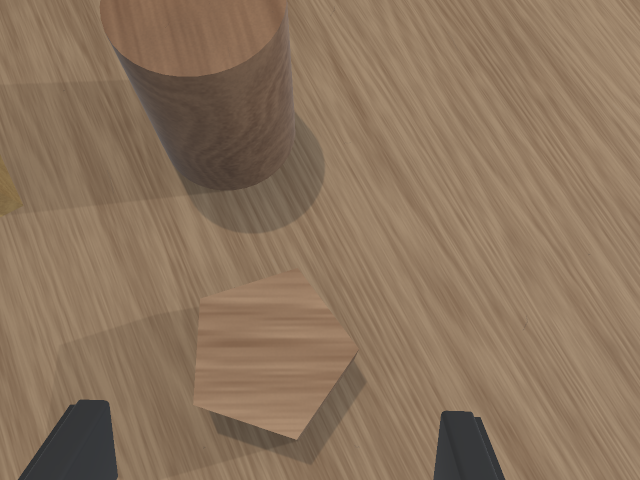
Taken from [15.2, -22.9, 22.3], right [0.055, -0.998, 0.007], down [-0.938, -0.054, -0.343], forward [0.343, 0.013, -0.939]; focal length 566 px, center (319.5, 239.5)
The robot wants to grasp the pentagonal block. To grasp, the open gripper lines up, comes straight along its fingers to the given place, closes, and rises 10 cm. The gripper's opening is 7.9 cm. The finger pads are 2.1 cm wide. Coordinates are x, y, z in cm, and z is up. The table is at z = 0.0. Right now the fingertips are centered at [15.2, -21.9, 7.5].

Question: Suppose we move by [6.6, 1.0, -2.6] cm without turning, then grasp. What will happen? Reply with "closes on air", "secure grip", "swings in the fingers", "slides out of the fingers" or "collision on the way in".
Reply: closes on air
